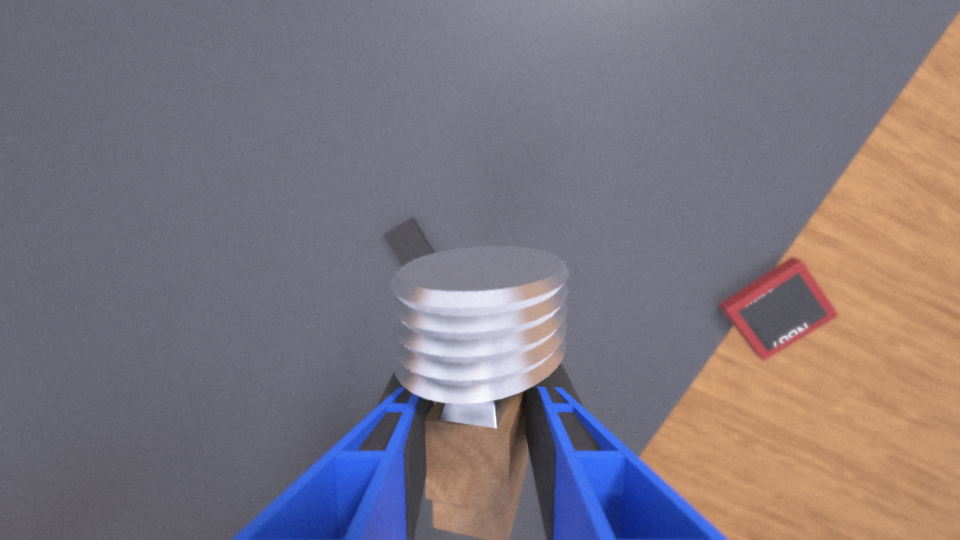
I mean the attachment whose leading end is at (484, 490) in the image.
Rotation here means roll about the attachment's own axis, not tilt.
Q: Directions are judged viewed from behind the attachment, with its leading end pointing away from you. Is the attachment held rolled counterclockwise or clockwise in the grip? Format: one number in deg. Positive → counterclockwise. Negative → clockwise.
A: -15.1
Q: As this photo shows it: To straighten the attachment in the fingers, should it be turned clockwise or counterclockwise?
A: counterclockwise
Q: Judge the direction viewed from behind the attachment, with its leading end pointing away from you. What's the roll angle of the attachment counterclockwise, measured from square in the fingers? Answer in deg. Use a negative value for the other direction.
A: -15.1
